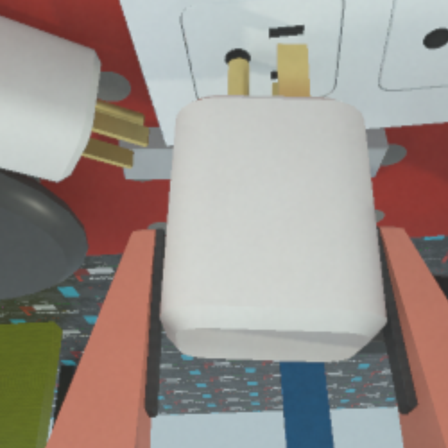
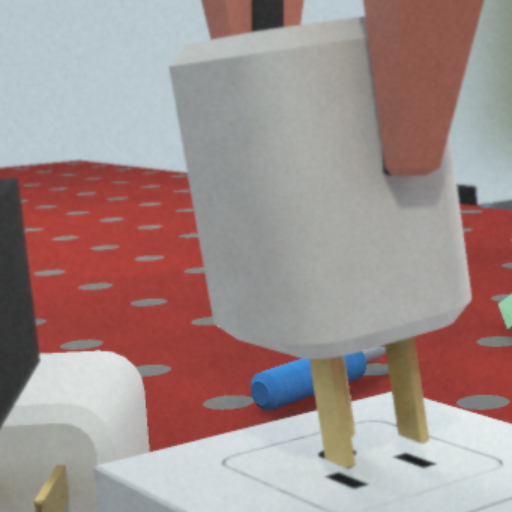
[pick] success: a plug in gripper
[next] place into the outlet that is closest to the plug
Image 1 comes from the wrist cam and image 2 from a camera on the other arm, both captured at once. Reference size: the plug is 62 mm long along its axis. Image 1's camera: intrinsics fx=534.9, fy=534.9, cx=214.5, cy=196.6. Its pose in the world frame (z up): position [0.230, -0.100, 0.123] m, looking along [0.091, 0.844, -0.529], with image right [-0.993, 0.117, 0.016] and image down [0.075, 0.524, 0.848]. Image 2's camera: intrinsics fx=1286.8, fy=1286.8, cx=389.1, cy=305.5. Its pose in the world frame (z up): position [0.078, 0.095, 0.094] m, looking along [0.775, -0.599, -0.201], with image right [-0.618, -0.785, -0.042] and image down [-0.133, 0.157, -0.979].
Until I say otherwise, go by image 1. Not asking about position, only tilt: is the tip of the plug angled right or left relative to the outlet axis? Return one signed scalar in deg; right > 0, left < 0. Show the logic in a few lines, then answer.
Tip at (265, 64)
50 mm back along its center line: (267, 281)
If it were straight, that would be at (284, 272)
The difference has a component of 17.6 px left
At about 5.7 px/mm, that's 17.6 / 5.7 = 3.1 mm
Its back end leans asin(3.1 / 50) = 4° that way, so its tip points right
Final answer: 4
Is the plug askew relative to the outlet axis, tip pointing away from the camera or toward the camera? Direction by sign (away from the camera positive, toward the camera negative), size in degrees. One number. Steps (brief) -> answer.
Tip at (265, 64)
50 mm back along its center line: (267, 281)
If it were straight, that would be at (284, 272)
The difference has a component of 9.0 px away from the camera
At about 2.27 px/mm, that's 9.0 / 2.27 = 4.0 mm
Its back end leans asin(4.0 / 50) = 5° that way, so its tip points toward the camera
Final answer: -5
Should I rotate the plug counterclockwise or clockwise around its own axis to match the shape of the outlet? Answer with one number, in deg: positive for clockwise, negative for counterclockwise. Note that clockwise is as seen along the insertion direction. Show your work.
Across its tip, its midline runs from (228, 63) to (302, 65)
Matched to the outlet, that would run from (228, 66) to (302, 62)
So it's rolled about 6° clockwise
Final answer: -6
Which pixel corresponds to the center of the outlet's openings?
(263, 56)
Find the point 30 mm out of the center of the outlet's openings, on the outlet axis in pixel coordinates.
(273, 164)
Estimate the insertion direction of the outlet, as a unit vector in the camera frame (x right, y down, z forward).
[-0.02, -0.85, 0.53]
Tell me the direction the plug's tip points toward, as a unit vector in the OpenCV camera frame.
[0.03, -0.89, 0.45]
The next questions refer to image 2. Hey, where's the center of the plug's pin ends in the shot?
(360, 445)
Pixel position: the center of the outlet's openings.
(360, 462)
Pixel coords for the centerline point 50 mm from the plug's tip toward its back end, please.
(308, 111)
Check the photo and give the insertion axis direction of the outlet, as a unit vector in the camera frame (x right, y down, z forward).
[0.04, 0.98, 0.20]
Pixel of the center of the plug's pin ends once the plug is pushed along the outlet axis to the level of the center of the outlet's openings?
(361, 462)
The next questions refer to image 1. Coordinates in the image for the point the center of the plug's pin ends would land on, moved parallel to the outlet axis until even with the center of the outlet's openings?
(264, 55)
